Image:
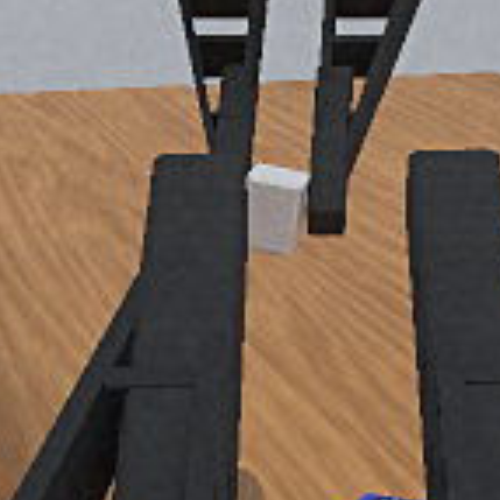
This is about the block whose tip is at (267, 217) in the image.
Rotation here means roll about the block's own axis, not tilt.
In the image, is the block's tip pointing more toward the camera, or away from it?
toward
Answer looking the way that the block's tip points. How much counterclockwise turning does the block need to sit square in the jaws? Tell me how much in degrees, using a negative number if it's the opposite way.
-12
